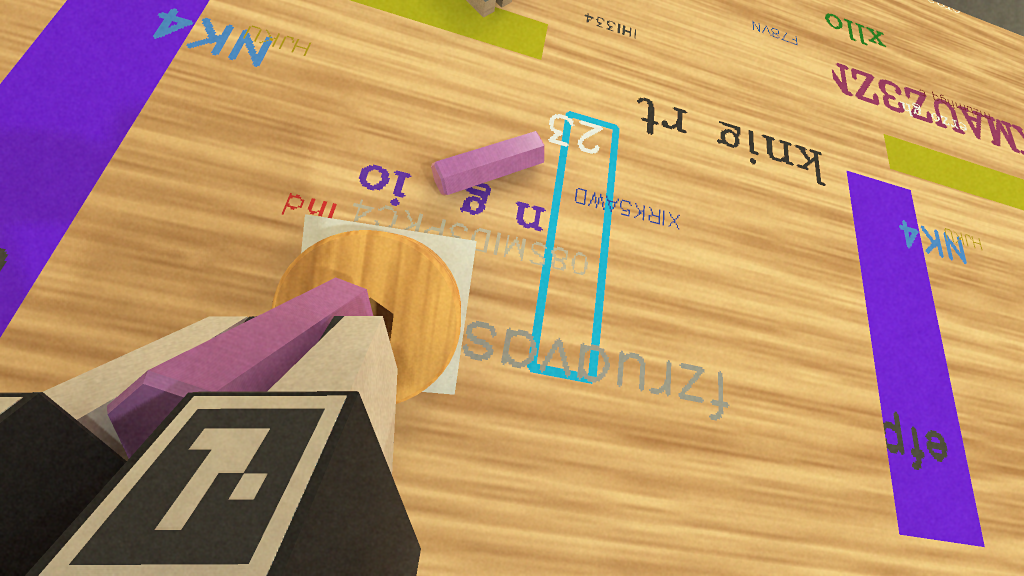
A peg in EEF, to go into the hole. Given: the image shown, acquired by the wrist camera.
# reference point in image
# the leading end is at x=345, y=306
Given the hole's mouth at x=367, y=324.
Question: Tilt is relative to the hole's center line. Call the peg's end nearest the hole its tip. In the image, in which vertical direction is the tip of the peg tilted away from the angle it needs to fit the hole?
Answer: Up
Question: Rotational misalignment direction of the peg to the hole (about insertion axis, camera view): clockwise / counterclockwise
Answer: counterclockwise
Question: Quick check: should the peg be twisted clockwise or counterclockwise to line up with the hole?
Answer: clockwise
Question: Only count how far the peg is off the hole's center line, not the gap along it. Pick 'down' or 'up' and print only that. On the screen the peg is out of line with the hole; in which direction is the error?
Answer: up
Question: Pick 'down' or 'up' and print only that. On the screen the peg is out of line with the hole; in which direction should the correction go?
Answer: down
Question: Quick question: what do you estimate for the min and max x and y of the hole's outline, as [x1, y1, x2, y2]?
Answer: [340, 298, 393, 350]
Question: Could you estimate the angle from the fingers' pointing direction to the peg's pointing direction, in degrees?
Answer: 21 degrees
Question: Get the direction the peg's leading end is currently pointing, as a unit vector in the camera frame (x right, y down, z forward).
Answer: [0.00, -0.25, 0.97]
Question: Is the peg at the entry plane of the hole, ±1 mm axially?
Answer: No
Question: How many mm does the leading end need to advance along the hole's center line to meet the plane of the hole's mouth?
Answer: 12 mm
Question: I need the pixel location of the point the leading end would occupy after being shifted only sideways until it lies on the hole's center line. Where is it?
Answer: x=354, y=335
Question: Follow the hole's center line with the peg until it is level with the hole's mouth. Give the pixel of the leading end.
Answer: x=359, y=298
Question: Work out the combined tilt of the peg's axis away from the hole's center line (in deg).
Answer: 12 degrees
